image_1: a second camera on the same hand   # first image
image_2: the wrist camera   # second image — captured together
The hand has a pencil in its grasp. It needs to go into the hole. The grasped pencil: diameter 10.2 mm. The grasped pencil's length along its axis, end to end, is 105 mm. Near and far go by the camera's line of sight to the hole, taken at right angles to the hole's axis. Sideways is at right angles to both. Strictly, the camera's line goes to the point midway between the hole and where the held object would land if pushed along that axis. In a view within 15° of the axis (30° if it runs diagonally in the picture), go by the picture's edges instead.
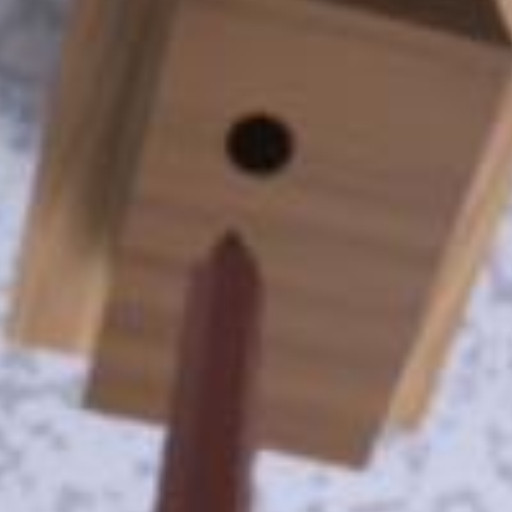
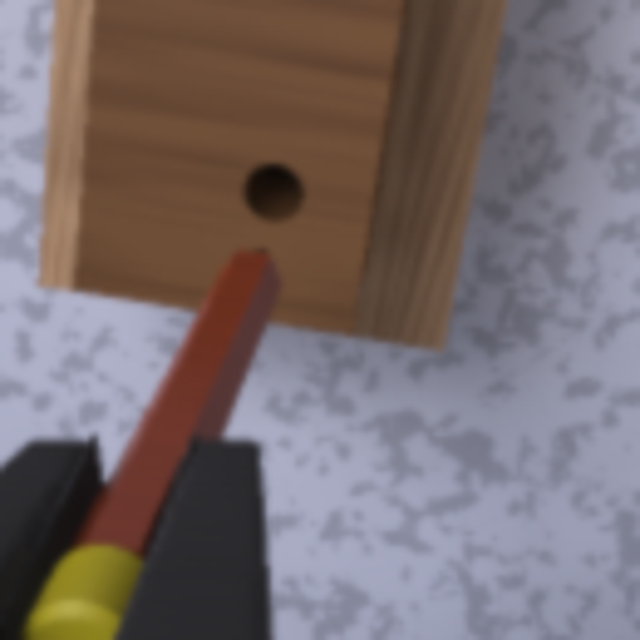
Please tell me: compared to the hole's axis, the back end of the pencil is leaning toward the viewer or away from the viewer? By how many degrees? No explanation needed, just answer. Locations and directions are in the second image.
0°
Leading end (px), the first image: [232, 232]
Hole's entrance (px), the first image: [259, 145]
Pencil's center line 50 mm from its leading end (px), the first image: [210, 446]
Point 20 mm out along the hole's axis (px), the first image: [255, 199]
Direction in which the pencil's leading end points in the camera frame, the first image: [0.01, -0.44, 0.90]
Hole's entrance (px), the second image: [273, 193]
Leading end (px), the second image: [263, 251]
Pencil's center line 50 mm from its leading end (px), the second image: [203, 381]
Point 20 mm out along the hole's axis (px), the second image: [256, 226]
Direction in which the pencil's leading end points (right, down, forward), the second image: [0.00, -0.35, 0.94]
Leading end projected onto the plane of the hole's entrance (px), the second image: [290, 194]
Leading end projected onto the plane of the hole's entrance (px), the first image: [241, 142]
